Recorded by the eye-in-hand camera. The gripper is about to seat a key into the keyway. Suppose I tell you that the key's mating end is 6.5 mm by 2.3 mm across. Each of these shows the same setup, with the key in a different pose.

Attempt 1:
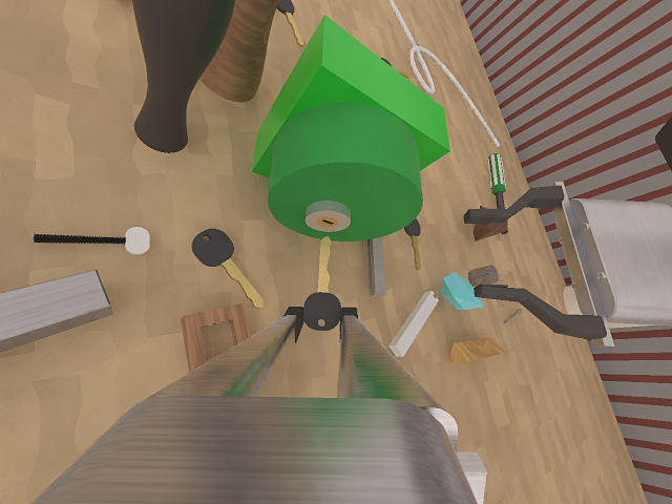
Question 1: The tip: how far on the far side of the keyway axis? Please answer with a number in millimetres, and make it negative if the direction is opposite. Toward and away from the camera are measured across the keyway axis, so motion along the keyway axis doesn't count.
4.8

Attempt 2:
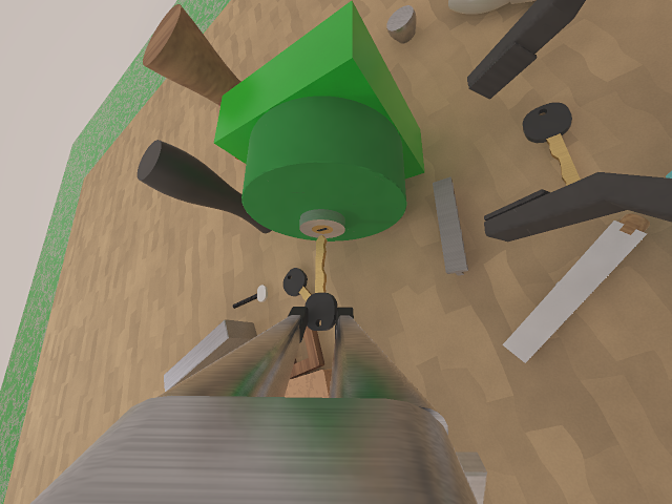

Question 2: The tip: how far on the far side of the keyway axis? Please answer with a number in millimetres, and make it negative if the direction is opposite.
1.2

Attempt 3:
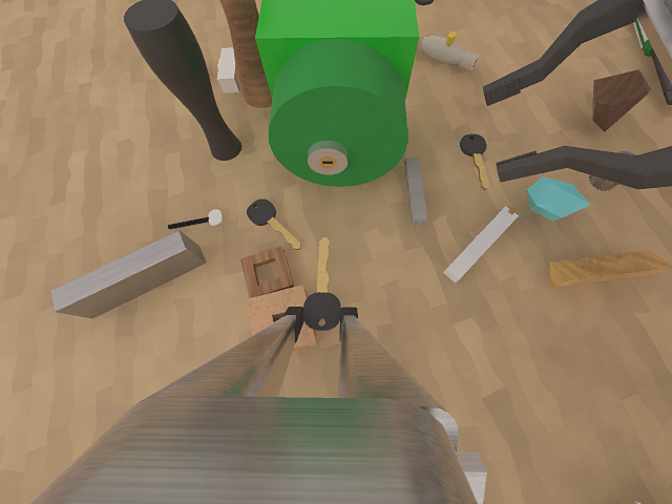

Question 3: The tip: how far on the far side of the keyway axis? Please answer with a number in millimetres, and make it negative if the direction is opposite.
0.0

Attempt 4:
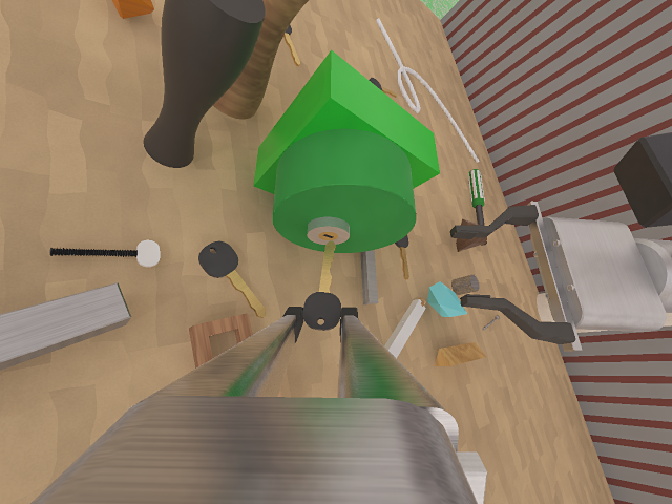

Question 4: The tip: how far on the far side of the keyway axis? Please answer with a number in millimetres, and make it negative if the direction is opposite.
-2.5

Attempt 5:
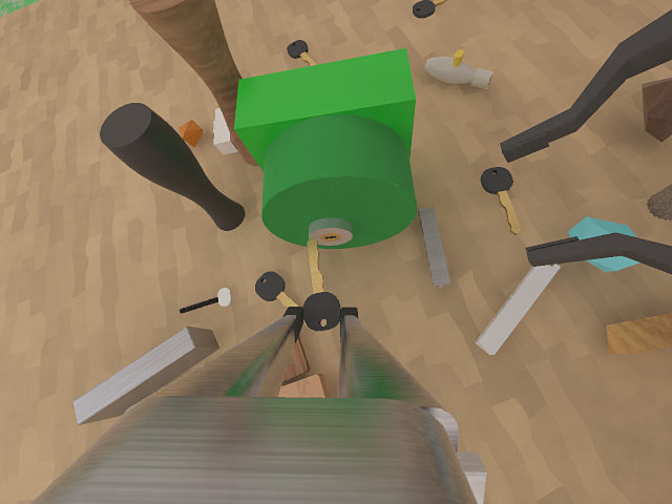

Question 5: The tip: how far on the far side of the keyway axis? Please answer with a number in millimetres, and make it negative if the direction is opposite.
-3.6

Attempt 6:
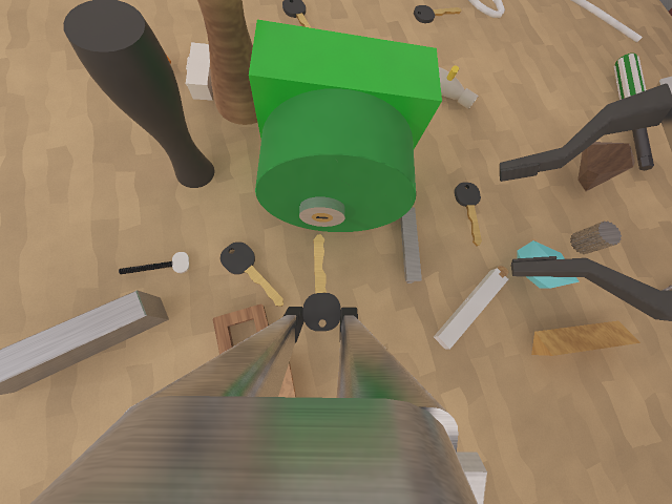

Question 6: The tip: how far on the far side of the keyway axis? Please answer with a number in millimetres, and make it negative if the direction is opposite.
0.6
